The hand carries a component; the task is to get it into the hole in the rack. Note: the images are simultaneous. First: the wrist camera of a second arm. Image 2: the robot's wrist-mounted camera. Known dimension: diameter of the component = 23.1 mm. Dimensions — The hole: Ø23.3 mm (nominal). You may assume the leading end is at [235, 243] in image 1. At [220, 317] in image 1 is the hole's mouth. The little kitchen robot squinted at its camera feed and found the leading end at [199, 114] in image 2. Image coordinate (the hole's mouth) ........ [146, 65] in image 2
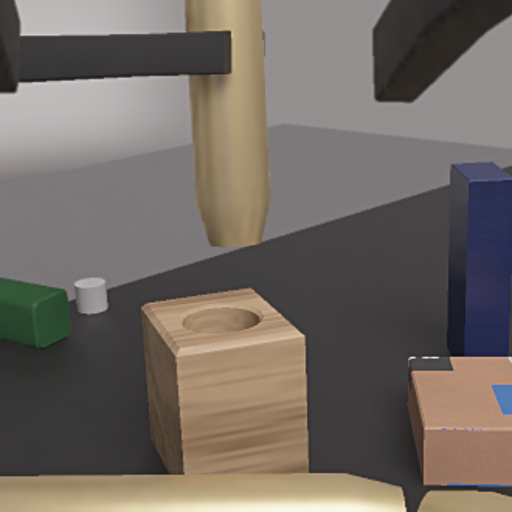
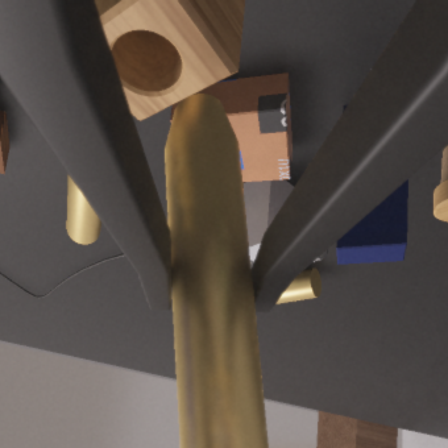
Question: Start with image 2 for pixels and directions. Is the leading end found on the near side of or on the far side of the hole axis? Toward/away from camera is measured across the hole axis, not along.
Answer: Near side

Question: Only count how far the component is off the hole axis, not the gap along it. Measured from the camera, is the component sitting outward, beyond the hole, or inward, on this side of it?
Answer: Inward

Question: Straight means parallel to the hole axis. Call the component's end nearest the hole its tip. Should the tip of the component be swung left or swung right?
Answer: It should be swung right.

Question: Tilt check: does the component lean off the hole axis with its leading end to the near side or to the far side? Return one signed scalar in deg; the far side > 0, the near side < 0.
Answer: 5

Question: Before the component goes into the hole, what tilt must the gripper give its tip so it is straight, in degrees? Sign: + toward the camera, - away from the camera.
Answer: +5°
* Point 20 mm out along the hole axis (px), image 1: [217, 253]
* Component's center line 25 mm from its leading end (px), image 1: [231, 162]
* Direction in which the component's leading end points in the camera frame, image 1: [0.06, 0.99, 0.13]
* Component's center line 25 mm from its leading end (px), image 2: [204, 183]
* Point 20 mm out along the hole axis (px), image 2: [139, 119]
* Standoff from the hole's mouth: 17 mm
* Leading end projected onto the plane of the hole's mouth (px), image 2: [204, 68]
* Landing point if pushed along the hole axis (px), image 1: [237, 296]
